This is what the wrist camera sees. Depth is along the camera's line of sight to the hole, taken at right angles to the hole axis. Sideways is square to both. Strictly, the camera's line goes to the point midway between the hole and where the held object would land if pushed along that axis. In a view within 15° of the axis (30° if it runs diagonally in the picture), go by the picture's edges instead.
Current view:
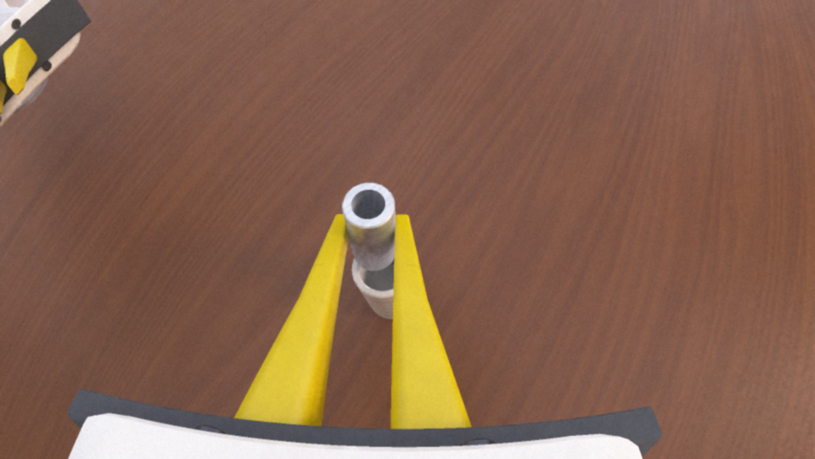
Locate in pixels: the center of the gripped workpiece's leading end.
(374, 250)

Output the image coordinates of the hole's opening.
(383, 266)

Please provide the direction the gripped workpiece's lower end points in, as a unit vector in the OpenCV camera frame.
[-0.01, 0.44, 0.90]

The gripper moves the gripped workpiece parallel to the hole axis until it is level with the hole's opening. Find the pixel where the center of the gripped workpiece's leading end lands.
(376, 255)

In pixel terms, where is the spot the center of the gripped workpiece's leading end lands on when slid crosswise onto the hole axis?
(381, 261)

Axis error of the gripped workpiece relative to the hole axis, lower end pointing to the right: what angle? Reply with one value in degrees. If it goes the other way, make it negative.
-6

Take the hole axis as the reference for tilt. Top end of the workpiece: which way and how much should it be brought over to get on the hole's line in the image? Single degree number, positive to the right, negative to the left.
-6°

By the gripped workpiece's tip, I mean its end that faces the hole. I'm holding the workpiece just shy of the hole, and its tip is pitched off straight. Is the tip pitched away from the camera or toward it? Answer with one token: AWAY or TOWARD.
AWAY

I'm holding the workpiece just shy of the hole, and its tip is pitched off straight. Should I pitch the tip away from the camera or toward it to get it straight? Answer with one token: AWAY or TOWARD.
TOWARD

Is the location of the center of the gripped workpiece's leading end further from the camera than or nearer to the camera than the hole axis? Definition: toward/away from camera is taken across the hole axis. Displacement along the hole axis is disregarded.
further
